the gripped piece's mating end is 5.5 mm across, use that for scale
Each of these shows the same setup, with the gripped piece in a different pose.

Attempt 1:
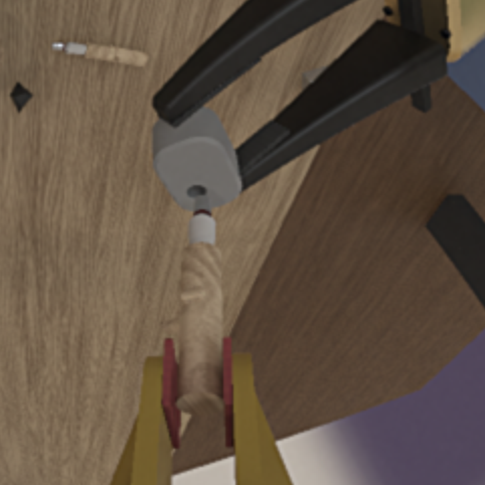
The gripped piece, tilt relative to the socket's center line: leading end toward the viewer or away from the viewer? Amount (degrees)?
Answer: away, 8 degrees
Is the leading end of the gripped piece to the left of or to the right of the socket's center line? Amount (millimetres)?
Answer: right, 1.4 mm
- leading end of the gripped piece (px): (202, 201)
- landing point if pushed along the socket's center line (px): (200, 186)

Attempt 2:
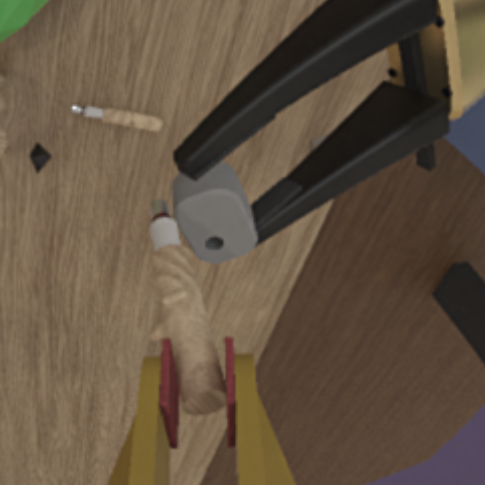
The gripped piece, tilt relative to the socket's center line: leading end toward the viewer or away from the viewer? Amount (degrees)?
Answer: 0 degrees
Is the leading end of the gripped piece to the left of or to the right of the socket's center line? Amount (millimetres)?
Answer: left, 16.5 mm
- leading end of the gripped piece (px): (158, 205)
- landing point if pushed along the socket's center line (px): (158, 204)

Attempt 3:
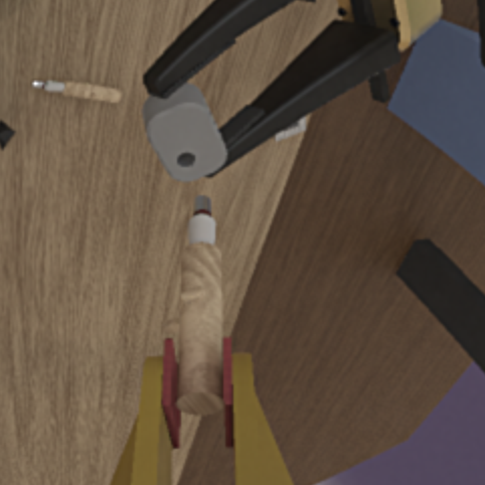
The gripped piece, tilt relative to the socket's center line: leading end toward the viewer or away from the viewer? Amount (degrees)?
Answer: away, 2 degrees
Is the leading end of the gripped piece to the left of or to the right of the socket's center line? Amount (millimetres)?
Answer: right, 1.4 mm
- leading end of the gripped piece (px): (202, 201)
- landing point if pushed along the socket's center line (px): (188, 151)
